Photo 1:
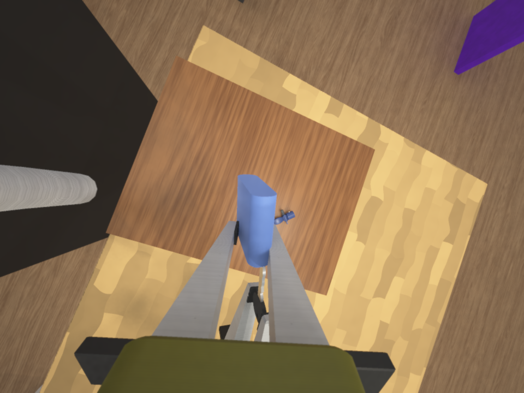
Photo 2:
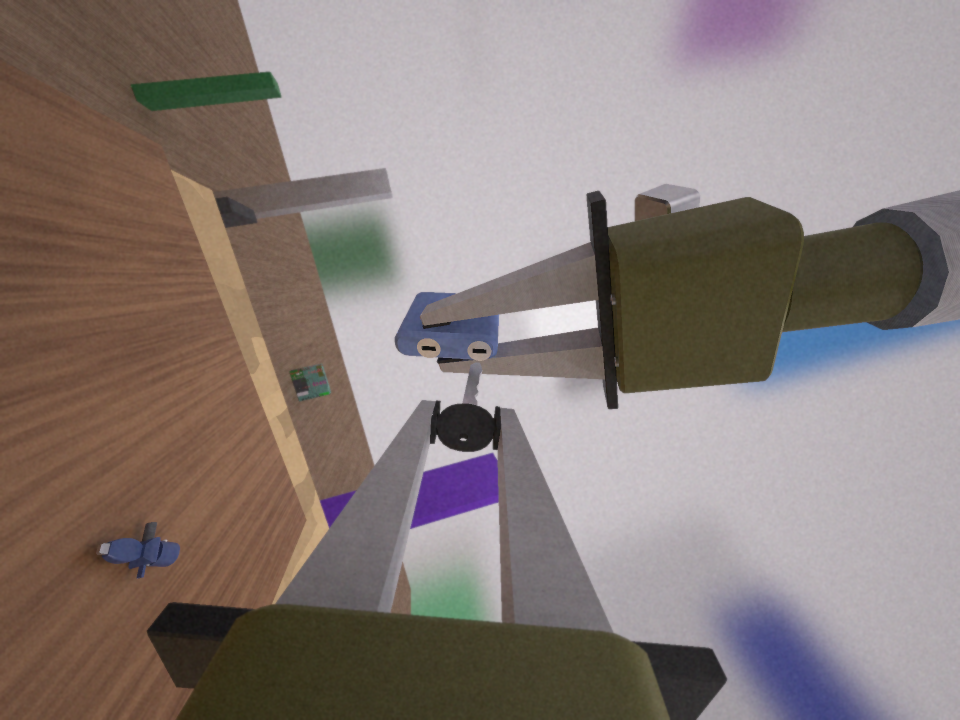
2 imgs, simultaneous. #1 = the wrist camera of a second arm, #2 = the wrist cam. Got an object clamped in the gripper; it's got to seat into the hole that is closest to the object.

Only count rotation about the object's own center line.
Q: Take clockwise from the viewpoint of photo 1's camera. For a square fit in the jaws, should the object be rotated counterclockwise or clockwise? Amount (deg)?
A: 0°
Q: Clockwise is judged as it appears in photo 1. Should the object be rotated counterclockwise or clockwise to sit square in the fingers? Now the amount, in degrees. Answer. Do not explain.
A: 0°
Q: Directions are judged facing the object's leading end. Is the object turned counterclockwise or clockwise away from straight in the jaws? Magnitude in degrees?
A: 0°
